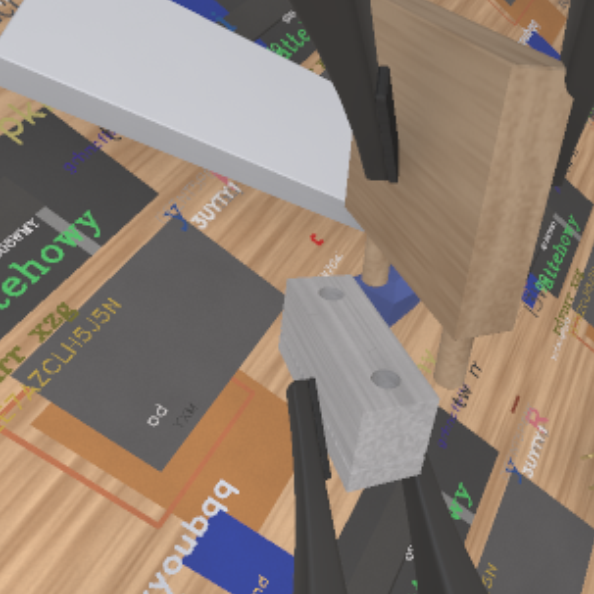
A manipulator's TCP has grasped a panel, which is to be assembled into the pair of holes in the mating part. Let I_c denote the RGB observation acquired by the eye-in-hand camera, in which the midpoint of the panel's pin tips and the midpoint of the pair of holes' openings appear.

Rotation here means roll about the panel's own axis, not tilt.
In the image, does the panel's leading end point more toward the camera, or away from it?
Away
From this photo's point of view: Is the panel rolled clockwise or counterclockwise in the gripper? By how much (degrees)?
30 degrees counterclockwise
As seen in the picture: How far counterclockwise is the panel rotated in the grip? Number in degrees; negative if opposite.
30
